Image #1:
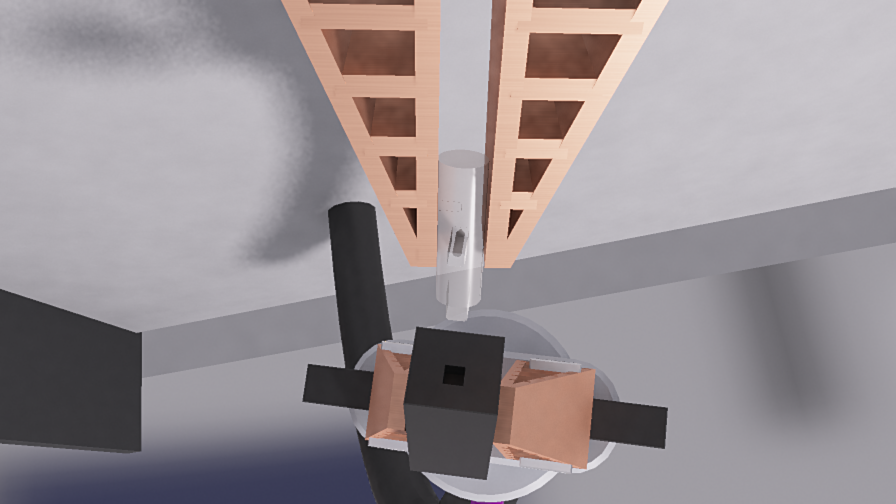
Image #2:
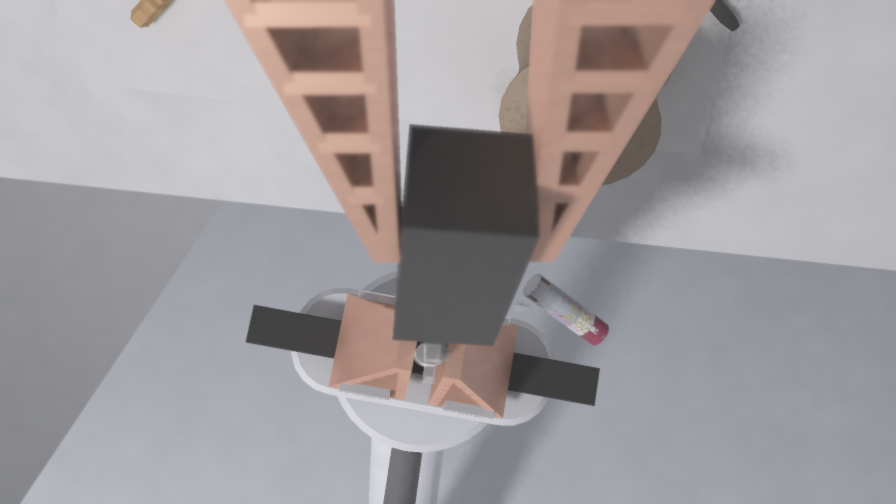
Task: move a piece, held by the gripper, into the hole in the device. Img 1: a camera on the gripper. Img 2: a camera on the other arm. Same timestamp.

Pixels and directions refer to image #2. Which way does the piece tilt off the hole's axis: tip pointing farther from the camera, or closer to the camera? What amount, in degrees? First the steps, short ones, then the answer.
Tip at (433, 352)
30 mm back along its center line: (429, 356)
If it were straight, that would be at (424, 388)
The difference has a component of 31.2 px farther from the camera
At about 3.35 px/mm, that's 31.2 / 3.35 = 9.3 mm
Its rear end leans asin(9.3 / 30) = 18° that way, so its tip points closer to the camera
So: 18° closer
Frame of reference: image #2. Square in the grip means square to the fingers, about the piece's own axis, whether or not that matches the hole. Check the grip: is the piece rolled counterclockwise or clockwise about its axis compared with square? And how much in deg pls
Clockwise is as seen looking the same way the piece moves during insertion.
7° clockwise
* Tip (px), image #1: (457, 315)
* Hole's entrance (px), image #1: (454, 375)
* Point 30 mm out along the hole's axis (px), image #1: (456, 312)
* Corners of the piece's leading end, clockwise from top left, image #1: (450, 308), (466, 310), (464, 321), (448, 319)
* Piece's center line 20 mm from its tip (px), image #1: (460, 235)
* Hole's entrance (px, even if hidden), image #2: (444, 307)
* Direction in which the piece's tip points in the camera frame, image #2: [0.06, -0.16, -0.98]
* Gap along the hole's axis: 28.8 mm
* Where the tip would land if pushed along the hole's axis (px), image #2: (443, 306)
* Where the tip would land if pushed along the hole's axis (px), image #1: (455, 374)
